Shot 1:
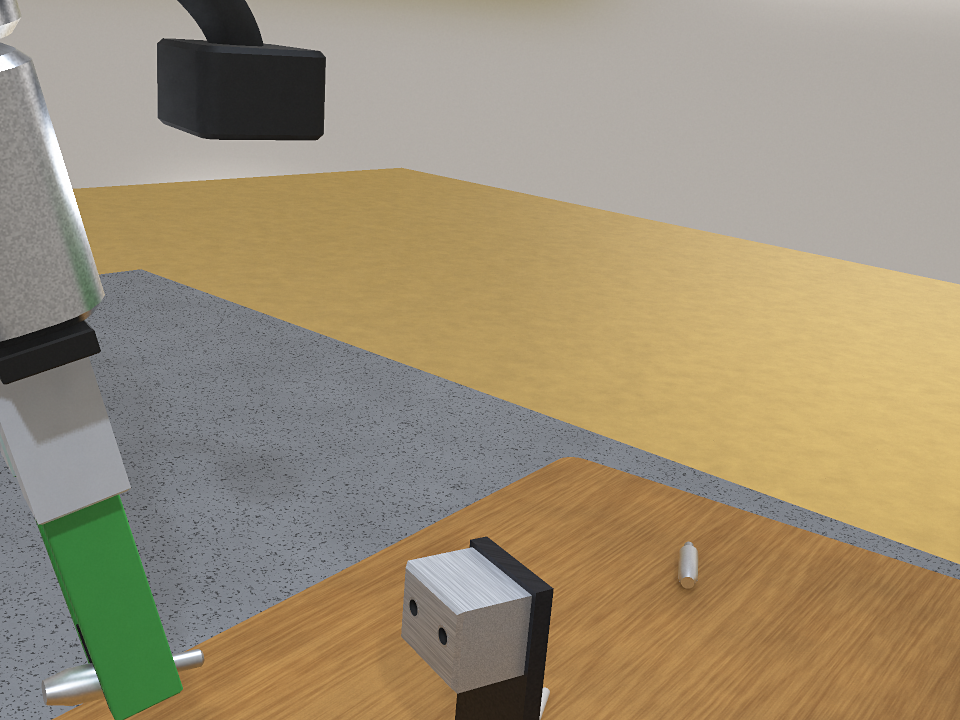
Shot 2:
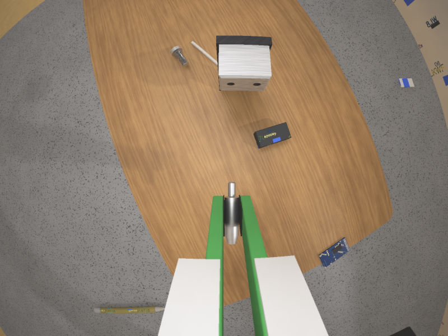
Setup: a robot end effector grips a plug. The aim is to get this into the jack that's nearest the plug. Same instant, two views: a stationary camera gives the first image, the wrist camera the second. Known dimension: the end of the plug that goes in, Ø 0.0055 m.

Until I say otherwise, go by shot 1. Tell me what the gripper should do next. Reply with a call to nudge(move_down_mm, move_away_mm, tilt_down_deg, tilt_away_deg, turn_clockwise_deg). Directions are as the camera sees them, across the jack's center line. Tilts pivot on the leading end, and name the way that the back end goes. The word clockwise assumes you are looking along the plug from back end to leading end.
nudge(0.0, -0.1, 0, 0, 0)
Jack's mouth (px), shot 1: (413, 607)
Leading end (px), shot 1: (202, 657)
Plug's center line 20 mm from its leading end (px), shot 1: (136, 671)
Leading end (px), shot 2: (231, 181)
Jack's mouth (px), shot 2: (230, 83)
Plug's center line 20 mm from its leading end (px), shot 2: (231, 209)
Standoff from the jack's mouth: 74 mm
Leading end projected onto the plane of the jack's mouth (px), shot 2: (230, 84)
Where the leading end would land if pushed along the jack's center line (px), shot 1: (413, 607)
